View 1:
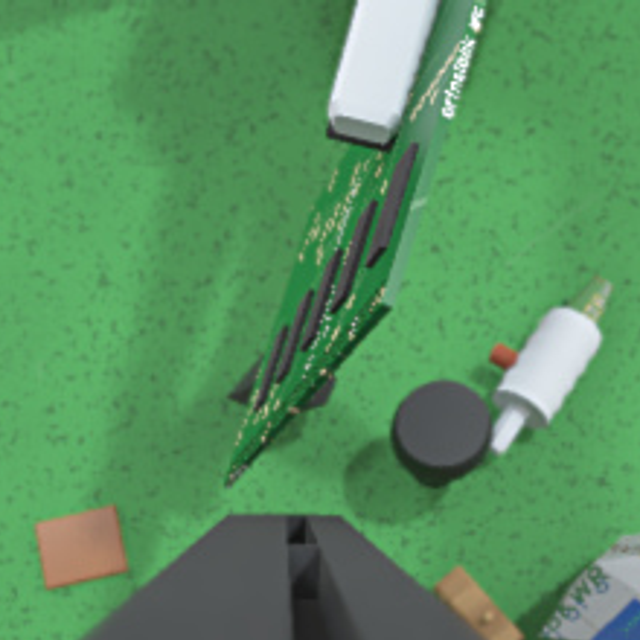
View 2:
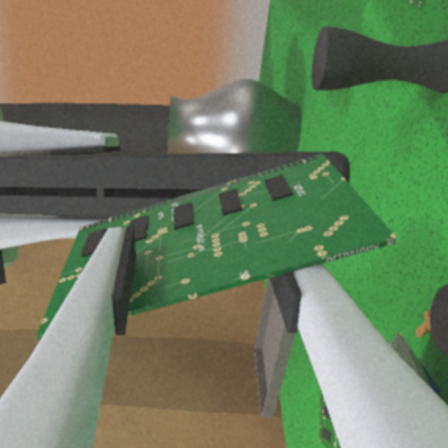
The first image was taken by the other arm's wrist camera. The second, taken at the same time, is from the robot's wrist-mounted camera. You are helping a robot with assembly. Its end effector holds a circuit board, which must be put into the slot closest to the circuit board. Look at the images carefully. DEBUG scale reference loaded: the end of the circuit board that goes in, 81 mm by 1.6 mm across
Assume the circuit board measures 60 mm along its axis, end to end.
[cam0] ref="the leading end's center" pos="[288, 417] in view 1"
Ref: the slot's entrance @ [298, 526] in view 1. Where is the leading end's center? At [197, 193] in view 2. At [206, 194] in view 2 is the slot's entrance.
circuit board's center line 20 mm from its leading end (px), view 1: [324, 301]
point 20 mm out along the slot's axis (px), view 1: [302, 391]
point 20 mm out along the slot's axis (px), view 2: [186, 200]
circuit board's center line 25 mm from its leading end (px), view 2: [200, 225]
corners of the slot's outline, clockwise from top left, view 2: [103, 187], [328, 190], [328, 202], [103, 197]
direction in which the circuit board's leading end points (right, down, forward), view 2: [-0.01, -0.48, 0.88]
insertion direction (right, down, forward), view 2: [0.36, -0.22, 0.91]
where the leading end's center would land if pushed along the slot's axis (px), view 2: [212, 189]
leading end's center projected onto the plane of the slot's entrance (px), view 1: [285, 525]

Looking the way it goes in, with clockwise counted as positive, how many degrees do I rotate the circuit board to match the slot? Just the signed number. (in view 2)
+14

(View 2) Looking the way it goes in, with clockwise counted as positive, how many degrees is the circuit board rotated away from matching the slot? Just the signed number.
-14

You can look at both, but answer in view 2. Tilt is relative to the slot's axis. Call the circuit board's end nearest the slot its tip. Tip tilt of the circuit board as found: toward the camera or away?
As found, the tip is tilted 16° away from the camera.

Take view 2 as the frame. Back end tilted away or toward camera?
toward

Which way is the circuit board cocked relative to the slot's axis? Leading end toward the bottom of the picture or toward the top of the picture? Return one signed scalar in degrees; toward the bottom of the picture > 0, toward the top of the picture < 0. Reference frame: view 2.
-21

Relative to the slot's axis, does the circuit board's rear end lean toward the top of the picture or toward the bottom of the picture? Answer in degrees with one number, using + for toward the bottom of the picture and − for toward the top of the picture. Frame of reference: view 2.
21

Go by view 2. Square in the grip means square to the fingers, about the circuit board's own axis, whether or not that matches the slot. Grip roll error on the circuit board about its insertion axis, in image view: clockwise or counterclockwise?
counterclockwise

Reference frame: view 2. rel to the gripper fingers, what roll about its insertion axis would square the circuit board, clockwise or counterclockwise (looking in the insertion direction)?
clockwise

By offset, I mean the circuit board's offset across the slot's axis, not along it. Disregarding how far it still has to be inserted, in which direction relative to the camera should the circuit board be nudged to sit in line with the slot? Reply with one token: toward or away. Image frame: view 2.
away
